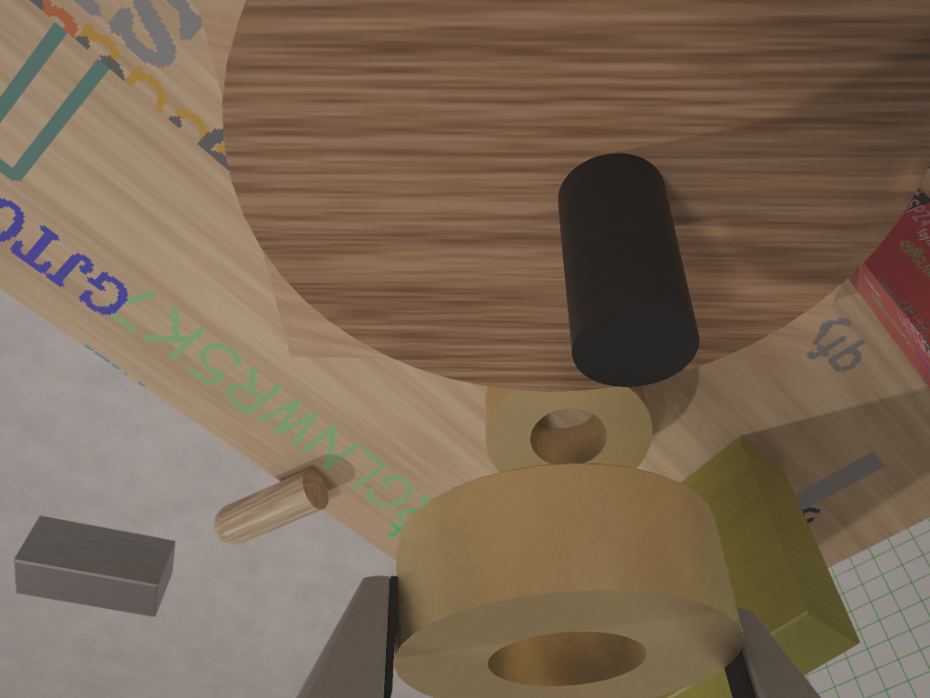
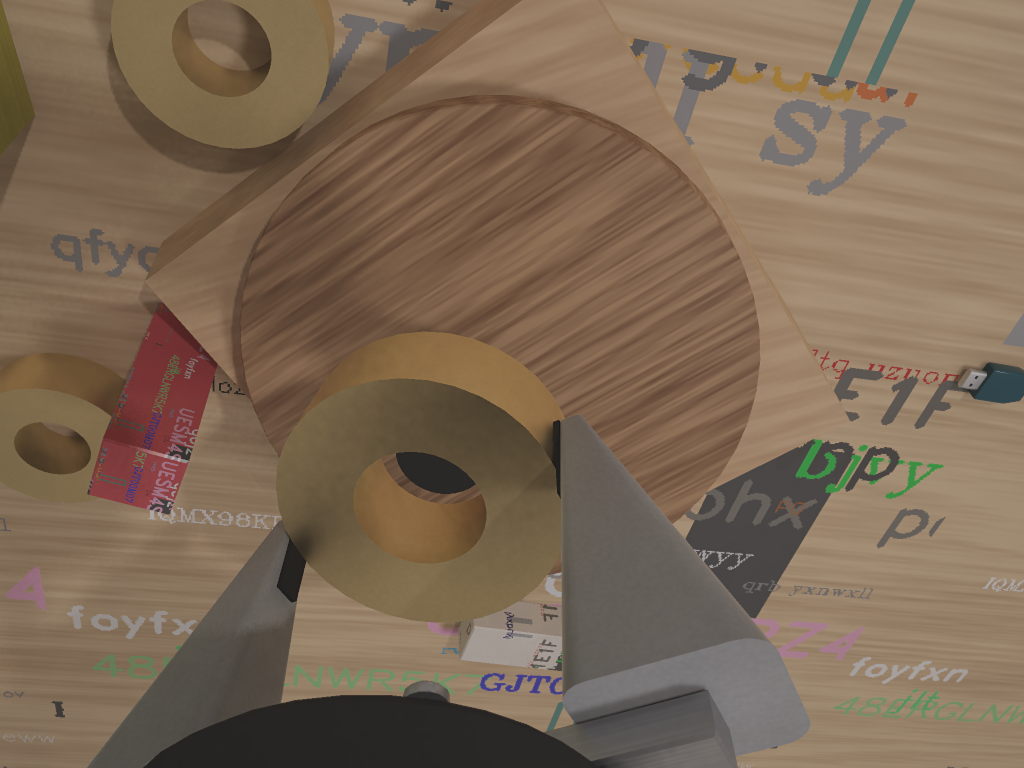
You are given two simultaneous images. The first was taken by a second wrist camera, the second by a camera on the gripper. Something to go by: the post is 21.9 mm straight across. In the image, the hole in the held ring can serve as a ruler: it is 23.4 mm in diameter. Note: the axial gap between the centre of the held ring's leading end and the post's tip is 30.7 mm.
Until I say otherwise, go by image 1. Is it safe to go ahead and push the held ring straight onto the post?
No. Swing the held ring's back end 2.5 degrees to the left, pivoting on its leading end. Move the held ring 16.8 mm to the right and 10.3 mm toward the viewer. Then slide it straight on.
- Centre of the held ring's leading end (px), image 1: [554, 545]
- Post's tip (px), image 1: [635, 348]
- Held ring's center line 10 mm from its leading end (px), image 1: [560, 605]
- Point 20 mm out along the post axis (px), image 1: [650, 445]
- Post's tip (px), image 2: [442, 454]
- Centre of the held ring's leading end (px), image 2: [439, 453]
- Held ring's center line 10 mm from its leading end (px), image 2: [429, 482]
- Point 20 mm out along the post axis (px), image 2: [428, 503]
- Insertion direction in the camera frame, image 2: [0.08, -0.45, 0.89]
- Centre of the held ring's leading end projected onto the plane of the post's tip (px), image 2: [460, 380]
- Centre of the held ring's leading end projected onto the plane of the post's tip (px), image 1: [544, 393]
